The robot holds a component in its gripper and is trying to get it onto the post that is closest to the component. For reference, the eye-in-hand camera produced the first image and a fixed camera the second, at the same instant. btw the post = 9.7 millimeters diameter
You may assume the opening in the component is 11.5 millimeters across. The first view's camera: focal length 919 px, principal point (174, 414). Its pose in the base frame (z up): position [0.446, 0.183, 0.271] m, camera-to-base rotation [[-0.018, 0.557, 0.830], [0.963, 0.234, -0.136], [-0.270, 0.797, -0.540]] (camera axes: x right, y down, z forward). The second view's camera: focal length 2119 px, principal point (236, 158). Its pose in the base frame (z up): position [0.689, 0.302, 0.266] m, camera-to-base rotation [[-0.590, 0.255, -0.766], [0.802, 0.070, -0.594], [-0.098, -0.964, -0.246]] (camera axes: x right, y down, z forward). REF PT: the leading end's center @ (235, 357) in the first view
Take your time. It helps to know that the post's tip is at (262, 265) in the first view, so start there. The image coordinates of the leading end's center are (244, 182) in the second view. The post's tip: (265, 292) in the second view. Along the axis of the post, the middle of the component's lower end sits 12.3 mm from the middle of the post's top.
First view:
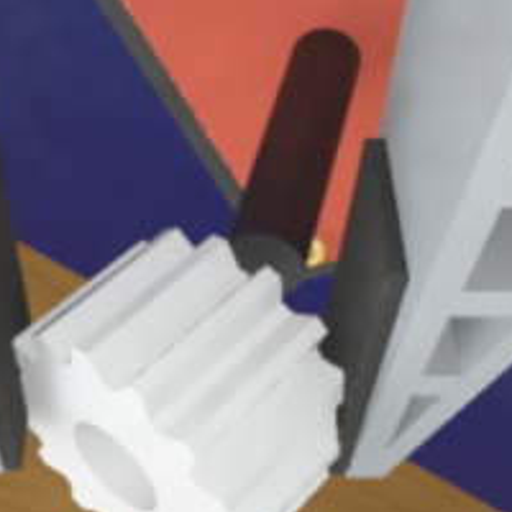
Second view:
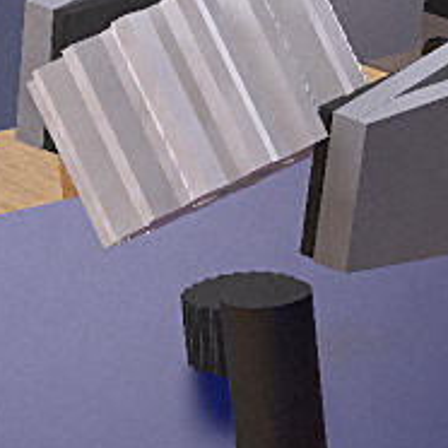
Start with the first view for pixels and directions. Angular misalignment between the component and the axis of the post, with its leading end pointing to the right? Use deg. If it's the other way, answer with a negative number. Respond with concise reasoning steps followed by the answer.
Leading end at (235, 357)
10 mm back along its center line: (172, 414)
If it were straight, that would be at (211, 433)
The difference has a component of 43.0 px to the left
At about 9.83 px/mm, that's 43.0 / 9.83 = 4.4 mm
Its back end leans asin(4.4 / 10) = 26° that way, so its leading end points to the right
Answer: 26
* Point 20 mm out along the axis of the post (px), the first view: (219, 406)
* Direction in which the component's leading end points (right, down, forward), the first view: [0.66, -0.61, 0.44]
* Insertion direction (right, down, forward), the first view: [0.27, -0.80, 0.54]
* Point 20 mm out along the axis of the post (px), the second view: (247, 105)
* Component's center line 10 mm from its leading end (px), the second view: (202, 94)
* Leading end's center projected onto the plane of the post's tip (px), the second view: (255, 297)
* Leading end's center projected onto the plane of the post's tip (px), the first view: (260, 275)
